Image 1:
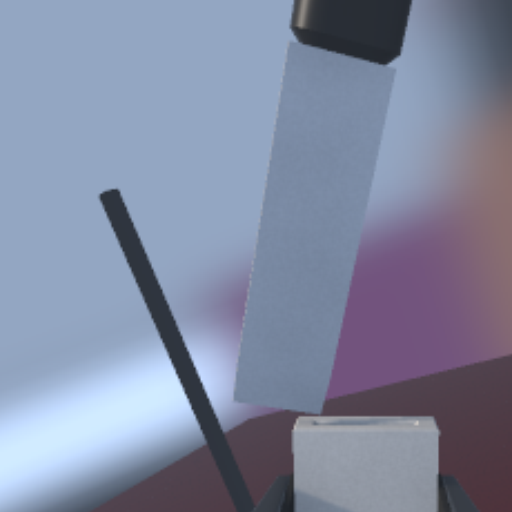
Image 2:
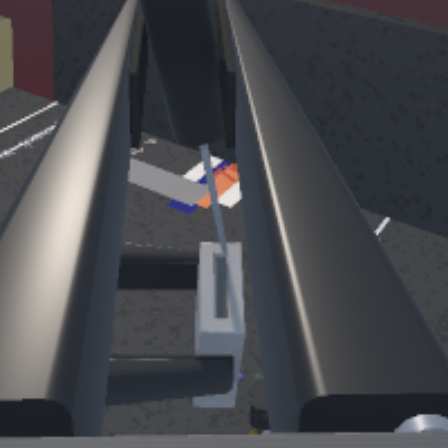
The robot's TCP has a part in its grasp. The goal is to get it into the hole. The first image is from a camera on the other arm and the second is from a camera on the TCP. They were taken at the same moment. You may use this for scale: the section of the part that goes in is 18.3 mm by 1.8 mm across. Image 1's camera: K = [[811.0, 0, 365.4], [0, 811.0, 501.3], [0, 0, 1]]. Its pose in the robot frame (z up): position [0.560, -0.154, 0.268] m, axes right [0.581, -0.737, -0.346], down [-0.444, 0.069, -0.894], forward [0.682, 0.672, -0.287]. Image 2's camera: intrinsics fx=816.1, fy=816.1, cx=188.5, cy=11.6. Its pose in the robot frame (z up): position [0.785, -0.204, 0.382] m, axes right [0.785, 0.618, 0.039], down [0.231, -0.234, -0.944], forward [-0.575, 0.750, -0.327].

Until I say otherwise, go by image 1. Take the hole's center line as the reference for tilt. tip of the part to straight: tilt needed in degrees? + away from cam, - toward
-9.0°
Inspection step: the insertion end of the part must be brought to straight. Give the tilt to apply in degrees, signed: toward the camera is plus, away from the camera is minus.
9.0°
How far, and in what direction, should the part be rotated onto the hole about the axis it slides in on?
10.5 degrees clockwise
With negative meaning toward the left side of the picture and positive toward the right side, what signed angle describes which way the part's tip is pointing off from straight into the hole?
-12.2°
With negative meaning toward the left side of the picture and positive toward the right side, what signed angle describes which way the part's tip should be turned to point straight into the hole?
+12.2°
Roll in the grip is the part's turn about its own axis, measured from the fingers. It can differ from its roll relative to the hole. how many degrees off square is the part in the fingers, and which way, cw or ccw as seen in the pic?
9.5° ccw
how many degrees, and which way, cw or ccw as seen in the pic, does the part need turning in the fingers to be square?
9.5° cw
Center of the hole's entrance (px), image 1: (365, 422)
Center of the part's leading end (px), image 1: (277, 407)
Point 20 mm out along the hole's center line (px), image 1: (365, 321)
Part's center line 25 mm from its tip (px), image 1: (300, 282)
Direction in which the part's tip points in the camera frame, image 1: [-0.22, 0.88, 0.43]
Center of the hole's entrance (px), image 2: (221, 285)
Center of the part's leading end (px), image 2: (219, 225)
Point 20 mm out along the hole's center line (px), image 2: (226, 242)
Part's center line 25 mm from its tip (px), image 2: (211, 187)
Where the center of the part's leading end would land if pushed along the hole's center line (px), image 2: (218, 232)
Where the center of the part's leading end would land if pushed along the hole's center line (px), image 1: (277, 423)
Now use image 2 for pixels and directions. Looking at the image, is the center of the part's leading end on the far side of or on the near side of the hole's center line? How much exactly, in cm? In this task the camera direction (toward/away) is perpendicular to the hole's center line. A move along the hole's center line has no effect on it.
1.75 cm to the far side
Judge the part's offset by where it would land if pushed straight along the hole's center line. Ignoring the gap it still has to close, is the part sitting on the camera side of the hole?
No
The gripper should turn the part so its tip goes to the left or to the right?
So the tip goes to the left.
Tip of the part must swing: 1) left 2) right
1
